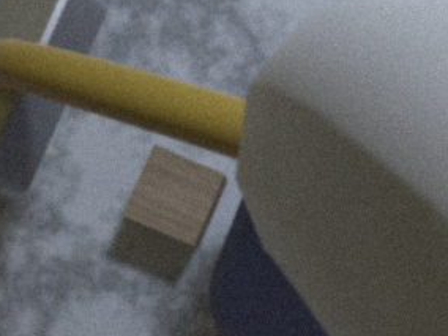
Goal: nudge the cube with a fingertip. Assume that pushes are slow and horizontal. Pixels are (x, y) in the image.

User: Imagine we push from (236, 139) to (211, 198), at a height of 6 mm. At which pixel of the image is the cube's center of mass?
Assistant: (176, 197)

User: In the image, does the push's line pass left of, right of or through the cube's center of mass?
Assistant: Right of it

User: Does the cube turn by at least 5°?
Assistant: Yes
